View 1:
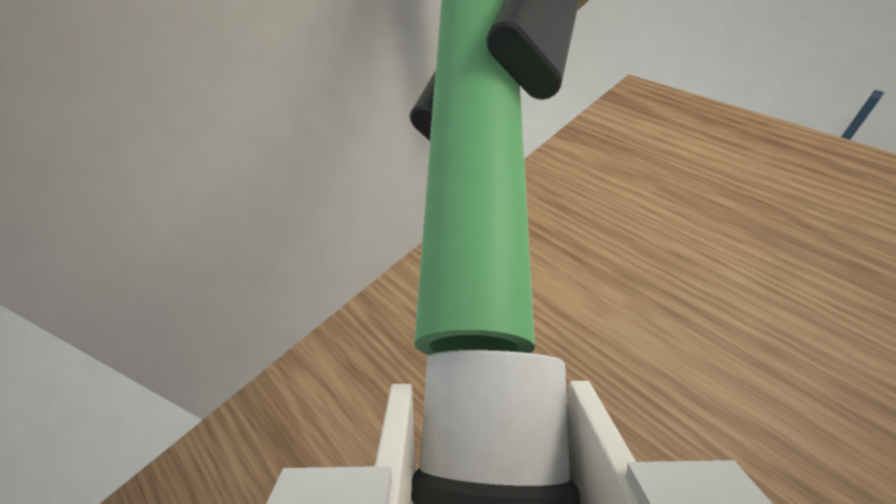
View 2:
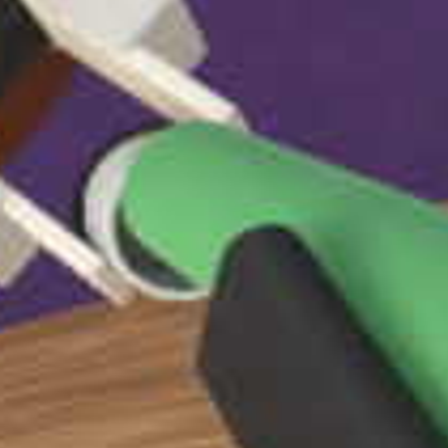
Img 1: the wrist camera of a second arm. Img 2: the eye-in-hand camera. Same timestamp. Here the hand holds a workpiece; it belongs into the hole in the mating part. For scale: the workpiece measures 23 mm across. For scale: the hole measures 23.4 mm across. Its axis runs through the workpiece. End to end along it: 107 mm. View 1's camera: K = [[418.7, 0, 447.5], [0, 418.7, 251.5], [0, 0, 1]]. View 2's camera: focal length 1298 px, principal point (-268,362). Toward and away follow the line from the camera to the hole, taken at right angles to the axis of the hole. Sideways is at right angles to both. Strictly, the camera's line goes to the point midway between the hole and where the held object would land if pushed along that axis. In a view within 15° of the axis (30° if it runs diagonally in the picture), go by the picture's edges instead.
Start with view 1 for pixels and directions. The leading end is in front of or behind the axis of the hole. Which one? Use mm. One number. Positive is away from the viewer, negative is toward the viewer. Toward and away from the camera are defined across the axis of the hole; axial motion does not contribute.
-3.5

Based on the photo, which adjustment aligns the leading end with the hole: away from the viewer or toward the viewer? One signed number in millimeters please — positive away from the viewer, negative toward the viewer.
3.5

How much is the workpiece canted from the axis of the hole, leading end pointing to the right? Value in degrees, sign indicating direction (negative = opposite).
1.3

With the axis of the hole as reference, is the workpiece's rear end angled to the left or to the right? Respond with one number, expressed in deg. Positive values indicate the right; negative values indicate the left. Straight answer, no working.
-1.3

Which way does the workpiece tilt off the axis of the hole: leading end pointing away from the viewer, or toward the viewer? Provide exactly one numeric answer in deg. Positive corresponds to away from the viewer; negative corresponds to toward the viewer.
-7.4

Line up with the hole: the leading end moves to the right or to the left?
Right

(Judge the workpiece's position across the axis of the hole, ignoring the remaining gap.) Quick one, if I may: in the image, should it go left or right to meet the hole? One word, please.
right
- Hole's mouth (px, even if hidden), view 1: (494,359)
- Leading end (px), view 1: (473,347)
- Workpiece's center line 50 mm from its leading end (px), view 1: (476,147)
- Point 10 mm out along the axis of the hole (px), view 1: (495,309)
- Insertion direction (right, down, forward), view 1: [-0.05, 0.94, -0.35]
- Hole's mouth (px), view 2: (186,222)
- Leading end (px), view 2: (192,190)
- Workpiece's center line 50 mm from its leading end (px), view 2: (329,266)
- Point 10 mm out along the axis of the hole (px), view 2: (201,231)
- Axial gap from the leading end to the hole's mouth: 1.6 mm
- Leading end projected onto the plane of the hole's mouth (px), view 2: (190,189)
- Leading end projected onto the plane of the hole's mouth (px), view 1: (473,356)

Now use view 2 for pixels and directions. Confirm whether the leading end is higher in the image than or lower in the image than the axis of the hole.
Higher

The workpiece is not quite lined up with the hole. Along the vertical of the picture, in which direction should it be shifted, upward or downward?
Downward
